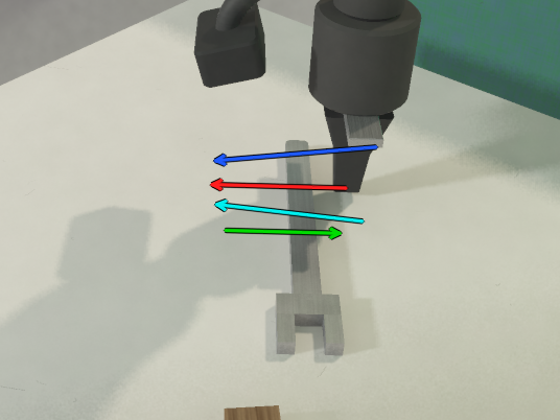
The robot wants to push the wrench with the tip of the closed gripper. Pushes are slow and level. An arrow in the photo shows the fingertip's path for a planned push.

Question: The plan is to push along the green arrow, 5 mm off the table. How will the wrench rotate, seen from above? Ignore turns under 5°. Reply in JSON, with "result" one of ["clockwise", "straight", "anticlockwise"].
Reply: {"result": "clockwise"}
